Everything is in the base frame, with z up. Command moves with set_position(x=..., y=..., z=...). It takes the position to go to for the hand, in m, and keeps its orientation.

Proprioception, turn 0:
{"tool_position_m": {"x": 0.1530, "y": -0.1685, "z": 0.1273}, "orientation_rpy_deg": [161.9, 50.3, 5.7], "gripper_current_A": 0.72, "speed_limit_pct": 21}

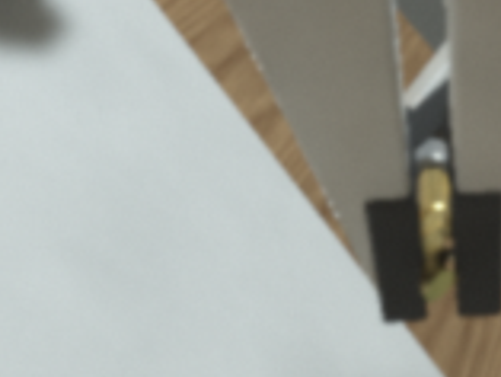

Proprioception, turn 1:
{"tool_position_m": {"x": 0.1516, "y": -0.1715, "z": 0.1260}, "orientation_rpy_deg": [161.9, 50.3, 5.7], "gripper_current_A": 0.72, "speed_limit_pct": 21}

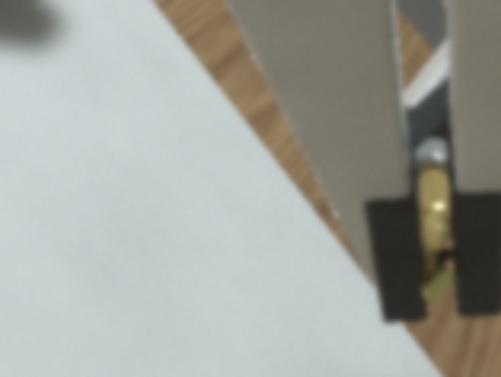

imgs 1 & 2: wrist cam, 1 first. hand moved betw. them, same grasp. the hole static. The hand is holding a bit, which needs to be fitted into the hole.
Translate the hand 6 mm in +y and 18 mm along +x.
set_position(x=0.1696, y=-0.1655, z=0.1260)
